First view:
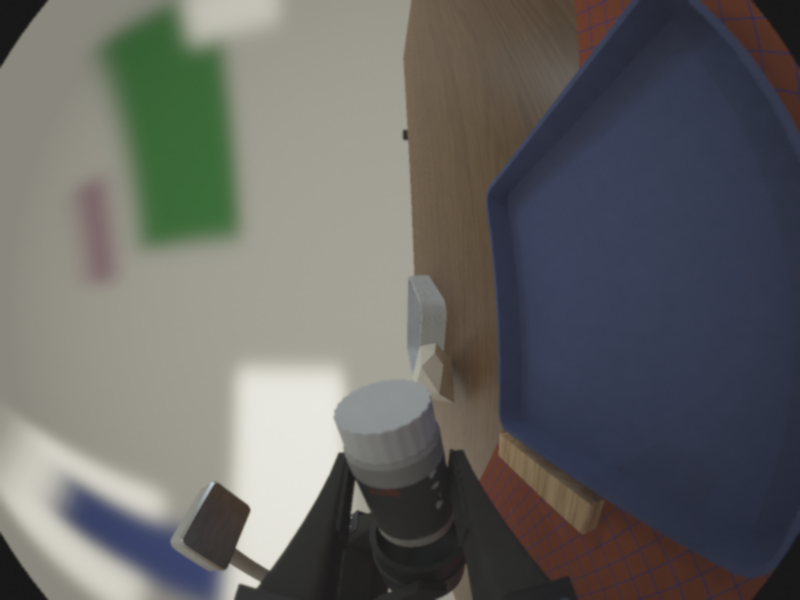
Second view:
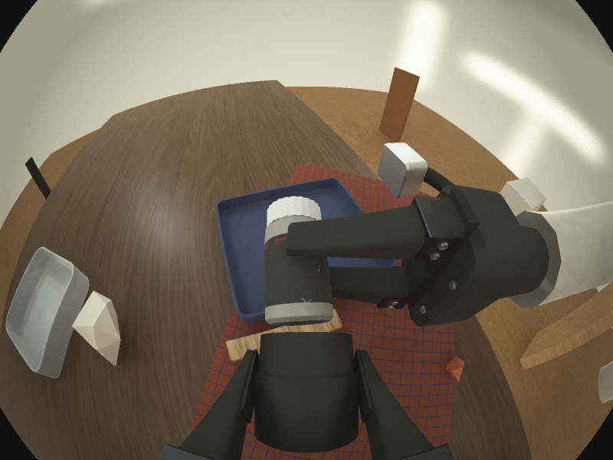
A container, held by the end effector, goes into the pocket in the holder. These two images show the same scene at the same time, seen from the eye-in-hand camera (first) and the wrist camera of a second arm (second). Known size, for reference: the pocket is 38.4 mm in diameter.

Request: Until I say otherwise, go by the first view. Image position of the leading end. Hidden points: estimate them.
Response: (416, 517)
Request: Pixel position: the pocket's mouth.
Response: (418, 530)
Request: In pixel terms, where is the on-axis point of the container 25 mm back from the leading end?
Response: (405, 483)
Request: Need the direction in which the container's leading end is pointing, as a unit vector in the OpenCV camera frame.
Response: [0.20, 0.96, 0.20]
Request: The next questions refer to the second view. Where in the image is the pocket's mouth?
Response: (306, 338)
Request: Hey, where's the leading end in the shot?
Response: (299, 323)
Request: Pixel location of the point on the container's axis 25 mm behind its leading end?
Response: (296, 275)
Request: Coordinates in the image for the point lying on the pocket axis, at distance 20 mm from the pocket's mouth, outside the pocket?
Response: (306, 299)
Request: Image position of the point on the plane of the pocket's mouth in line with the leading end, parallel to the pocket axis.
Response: (299, 338)
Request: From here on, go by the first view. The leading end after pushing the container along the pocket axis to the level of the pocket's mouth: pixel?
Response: (417, 525)
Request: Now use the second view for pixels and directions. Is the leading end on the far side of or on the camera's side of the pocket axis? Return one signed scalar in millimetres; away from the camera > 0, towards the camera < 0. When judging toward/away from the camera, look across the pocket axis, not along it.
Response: 0
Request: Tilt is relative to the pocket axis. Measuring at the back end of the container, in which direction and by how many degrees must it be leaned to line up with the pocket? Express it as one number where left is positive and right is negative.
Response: -4°
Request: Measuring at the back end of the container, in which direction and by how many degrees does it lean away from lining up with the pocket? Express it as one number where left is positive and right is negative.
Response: +4°
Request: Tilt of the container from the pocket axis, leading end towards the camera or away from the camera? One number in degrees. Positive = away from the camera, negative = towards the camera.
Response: +6
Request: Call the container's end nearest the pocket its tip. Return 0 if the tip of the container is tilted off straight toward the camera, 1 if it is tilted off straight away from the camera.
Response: 1
